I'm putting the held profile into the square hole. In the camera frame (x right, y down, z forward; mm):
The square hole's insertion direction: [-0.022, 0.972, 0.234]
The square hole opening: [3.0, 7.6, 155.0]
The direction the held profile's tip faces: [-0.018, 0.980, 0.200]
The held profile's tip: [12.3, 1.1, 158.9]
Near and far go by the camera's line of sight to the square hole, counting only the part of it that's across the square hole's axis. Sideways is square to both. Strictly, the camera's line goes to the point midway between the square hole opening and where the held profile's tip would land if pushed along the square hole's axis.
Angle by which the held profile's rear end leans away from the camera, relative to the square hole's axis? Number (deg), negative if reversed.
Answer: +2
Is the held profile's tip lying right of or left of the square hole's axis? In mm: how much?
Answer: 9 mm right
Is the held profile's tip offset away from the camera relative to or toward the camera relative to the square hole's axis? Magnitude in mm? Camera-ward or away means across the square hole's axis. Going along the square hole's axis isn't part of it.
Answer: 6 mm away
